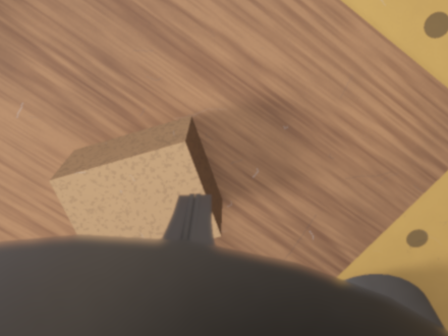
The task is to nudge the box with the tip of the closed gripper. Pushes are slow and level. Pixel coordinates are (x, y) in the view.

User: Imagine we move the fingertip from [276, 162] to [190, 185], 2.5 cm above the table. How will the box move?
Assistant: It slides along with almost no turn.
